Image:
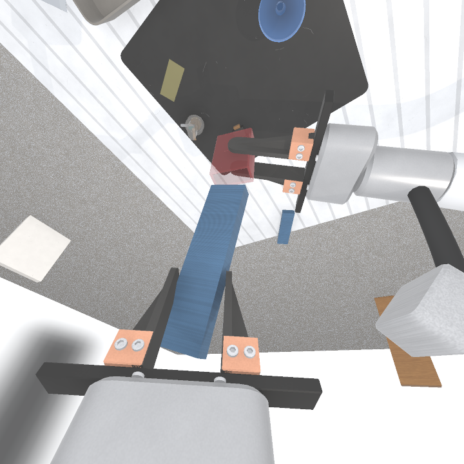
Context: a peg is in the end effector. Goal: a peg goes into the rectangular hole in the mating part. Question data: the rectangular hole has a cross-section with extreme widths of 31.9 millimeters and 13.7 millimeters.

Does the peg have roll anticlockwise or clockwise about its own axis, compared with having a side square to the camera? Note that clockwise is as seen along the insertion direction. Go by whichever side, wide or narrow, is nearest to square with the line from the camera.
anticlockwise

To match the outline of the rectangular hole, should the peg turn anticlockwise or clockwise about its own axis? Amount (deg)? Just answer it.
anticlockwise, 2°

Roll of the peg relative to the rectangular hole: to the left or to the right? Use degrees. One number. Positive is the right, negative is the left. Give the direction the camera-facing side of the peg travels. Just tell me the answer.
2

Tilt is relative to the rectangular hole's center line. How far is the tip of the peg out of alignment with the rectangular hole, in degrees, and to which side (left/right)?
8 degrees, right

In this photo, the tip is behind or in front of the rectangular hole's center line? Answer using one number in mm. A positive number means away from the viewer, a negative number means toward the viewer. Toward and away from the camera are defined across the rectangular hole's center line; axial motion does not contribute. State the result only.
0.1

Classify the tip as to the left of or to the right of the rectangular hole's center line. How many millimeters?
0.0 mm

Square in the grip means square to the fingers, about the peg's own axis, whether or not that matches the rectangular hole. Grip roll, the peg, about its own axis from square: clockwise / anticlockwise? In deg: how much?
anticlockwise, 20°

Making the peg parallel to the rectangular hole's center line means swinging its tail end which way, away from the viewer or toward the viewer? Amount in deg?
toward, 9°

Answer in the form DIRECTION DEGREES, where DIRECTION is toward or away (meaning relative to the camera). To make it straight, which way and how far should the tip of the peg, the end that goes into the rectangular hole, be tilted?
away 9
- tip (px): [230, 189]
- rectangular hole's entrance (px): [231, 177]
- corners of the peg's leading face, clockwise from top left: [211, 184], [245, 184], [248, 194], [216, 194]
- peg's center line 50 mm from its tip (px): [214, 240]
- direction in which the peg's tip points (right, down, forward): [0.25, -0.87, 0.43]
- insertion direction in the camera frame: [0.10, -0.82, 0.56]
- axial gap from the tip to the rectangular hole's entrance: 14.9 mm
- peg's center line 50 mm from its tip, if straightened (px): [223, 237]
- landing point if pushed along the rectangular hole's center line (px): [231, 177]
